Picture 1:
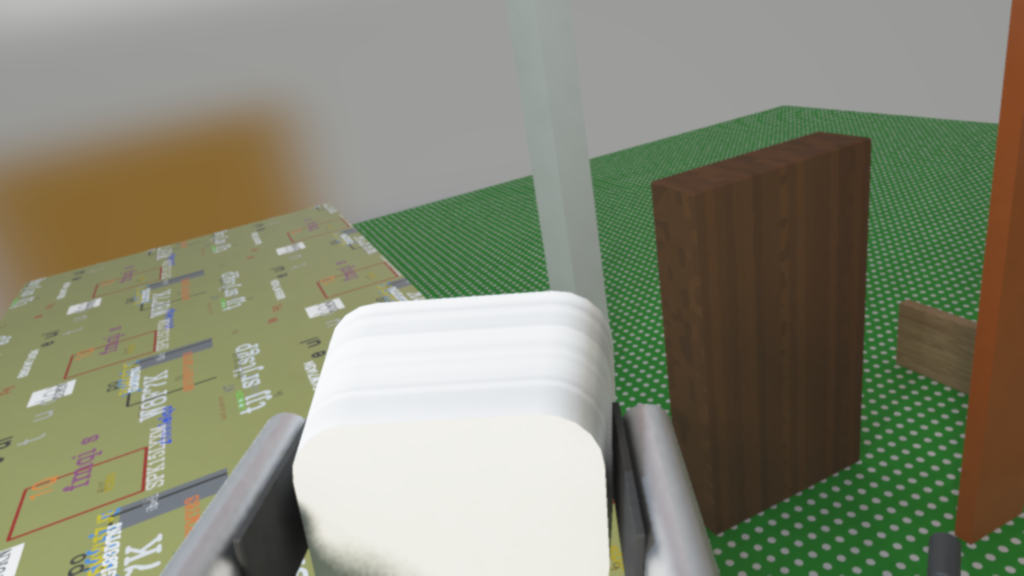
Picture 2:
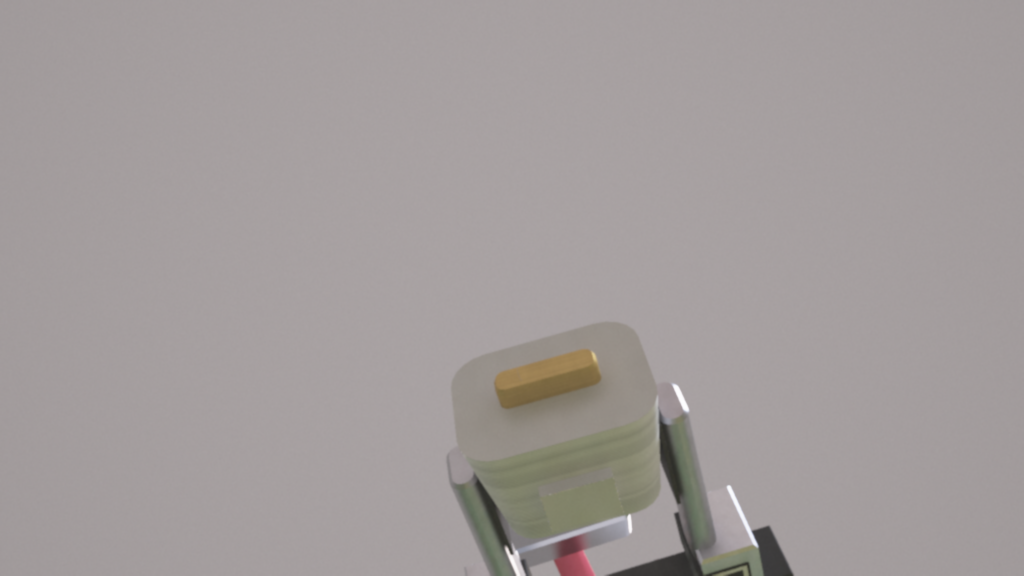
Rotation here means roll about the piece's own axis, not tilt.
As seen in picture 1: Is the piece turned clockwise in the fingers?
No
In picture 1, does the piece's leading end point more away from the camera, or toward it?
Away
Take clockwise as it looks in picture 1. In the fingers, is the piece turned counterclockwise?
Yes
